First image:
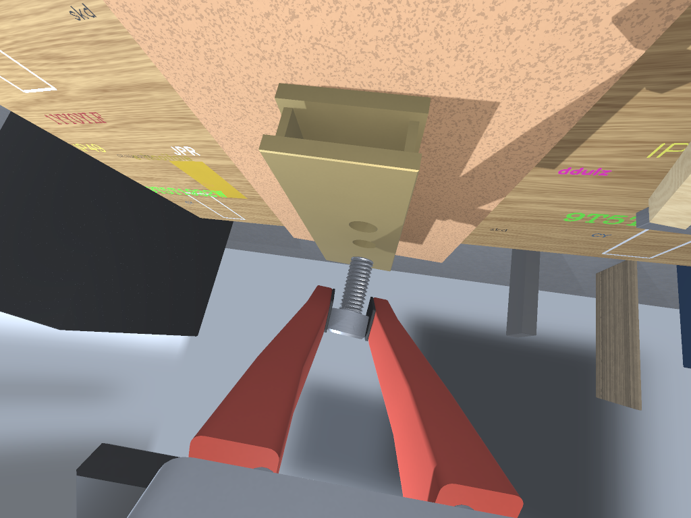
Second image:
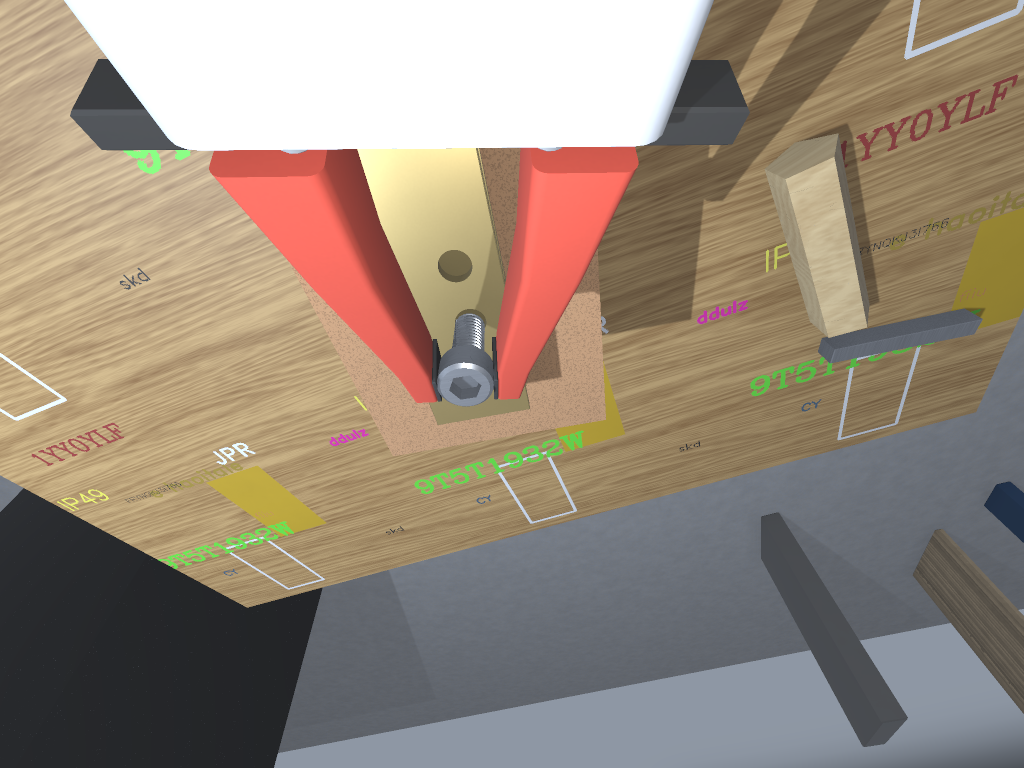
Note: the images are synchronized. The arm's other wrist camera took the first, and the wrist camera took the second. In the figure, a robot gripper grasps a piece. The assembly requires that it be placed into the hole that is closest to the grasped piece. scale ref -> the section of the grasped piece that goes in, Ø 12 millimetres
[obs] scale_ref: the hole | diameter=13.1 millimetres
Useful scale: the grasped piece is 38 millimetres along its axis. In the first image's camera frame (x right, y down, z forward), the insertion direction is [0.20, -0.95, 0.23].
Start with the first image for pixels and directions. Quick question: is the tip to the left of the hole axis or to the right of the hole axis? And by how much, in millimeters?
Right, 0.5 mm

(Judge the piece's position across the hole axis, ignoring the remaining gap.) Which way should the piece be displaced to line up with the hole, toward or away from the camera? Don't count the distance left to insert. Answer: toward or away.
away

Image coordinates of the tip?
x=362, y=260

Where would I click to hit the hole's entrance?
x=364, y=244

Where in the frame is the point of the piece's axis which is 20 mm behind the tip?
x=353, y=298

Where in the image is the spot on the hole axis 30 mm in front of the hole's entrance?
x=353, y=299

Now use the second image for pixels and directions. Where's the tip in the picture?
x=470, y=325

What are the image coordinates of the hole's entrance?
x=470, y=322

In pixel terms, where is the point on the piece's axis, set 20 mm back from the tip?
x=467, y=355

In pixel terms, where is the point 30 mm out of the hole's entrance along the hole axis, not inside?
x=470, y=366

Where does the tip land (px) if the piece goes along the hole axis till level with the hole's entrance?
x=470, y=313

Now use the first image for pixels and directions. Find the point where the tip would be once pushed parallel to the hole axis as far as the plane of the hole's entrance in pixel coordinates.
x=366, y=241

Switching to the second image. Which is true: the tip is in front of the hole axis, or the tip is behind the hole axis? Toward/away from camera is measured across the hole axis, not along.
In front

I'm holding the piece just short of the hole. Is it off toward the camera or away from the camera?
It's off toward the camera.
